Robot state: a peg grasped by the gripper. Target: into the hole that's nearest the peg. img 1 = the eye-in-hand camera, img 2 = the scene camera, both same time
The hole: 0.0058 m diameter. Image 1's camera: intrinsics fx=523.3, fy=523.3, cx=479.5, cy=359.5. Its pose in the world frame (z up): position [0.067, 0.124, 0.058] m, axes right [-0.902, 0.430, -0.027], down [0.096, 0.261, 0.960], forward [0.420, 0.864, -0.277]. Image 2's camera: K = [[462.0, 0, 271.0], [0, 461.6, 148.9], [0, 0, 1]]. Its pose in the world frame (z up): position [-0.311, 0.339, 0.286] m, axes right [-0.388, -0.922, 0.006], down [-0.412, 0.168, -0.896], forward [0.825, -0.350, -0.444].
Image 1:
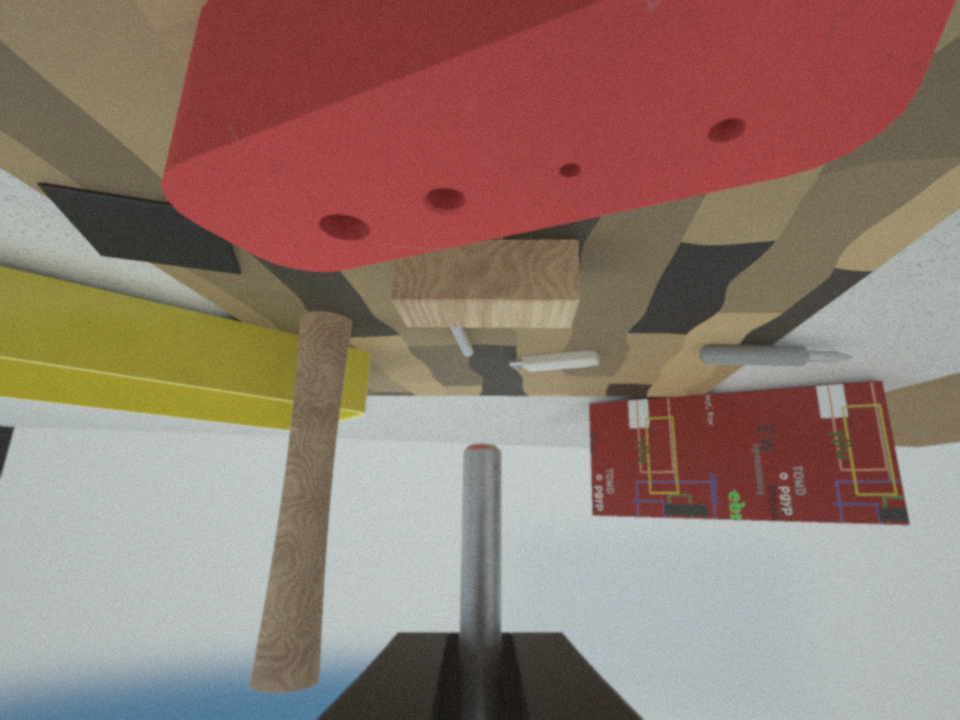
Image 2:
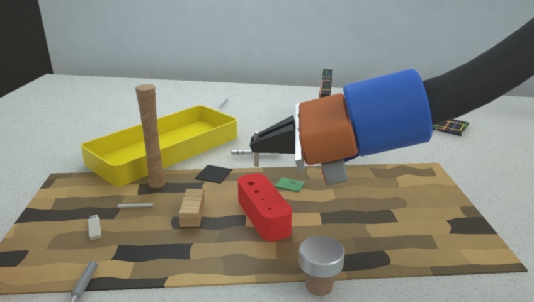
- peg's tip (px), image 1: (482, 445)
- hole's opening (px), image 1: (446, 202)
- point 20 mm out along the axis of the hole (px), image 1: (439, 332)
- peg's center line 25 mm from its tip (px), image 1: (480, 669)
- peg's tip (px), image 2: (256, 166)
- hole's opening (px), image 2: (256, 191)
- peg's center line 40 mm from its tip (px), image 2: (256, 132)
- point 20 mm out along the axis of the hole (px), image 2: (256, 175)
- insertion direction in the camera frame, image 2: [-0.01, 0.90, 0.44]
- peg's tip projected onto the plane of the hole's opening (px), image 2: (256, 194)
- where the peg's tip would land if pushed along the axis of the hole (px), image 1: (488, 201)

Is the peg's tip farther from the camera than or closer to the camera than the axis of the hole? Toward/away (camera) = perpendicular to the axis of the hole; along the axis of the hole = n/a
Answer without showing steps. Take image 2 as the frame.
closer

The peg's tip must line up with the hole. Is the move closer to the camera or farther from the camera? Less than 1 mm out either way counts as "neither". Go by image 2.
farther

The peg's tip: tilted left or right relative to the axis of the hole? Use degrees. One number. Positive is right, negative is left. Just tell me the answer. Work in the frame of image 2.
0

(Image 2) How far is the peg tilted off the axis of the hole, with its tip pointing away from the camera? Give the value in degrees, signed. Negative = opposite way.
1

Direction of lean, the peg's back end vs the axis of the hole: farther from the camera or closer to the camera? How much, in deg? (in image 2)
closer, 1 deg

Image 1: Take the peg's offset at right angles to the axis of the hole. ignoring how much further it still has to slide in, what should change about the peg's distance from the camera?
make it farther

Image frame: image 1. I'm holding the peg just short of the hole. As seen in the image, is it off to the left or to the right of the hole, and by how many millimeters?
To the right, 6.1 mm

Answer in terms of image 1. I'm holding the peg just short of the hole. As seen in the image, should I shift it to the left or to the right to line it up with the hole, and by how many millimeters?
To the left, 6.1 mm
